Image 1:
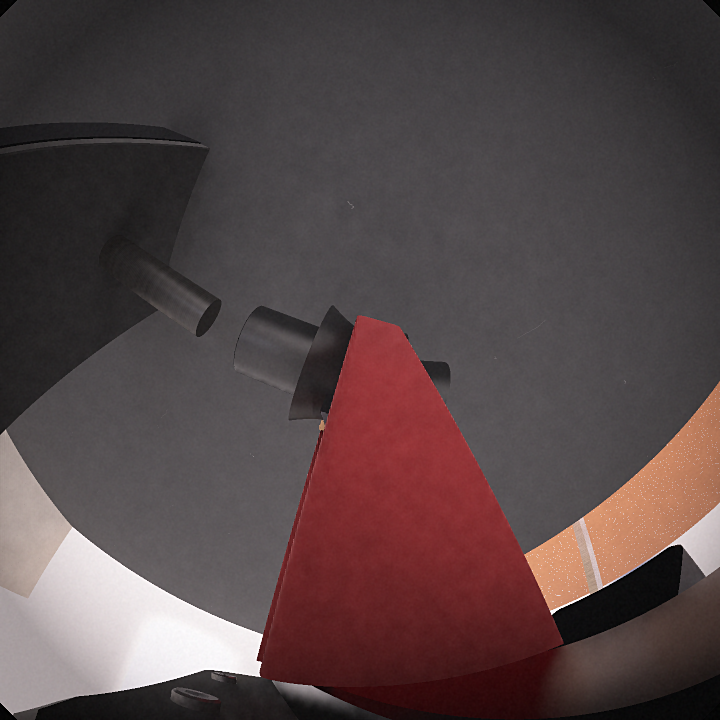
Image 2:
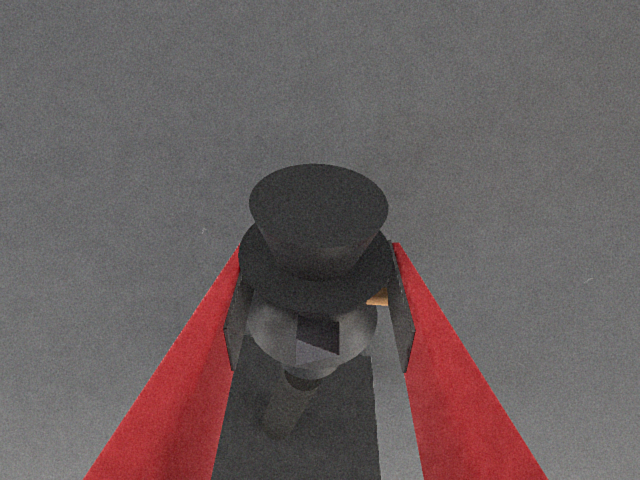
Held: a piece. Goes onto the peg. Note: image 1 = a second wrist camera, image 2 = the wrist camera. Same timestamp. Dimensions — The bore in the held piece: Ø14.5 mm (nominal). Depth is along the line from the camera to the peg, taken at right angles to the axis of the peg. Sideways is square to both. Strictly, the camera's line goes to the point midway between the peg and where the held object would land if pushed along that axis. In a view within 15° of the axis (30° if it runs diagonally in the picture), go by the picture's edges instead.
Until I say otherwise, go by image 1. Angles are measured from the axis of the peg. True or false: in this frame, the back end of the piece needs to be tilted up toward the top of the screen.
False

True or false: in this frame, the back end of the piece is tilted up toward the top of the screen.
True

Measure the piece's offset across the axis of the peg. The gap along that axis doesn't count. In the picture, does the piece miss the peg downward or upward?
It misses upward in the picture.

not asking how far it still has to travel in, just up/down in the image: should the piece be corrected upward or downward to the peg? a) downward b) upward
a

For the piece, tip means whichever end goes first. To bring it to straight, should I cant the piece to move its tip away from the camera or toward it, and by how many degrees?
Tip toward the camera, 8°

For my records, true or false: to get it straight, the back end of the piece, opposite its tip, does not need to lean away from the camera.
False

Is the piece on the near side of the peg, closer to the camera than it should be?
Yes

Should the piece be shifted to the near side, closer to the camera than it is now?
No

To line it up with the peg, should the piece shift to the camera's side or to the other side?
the other side
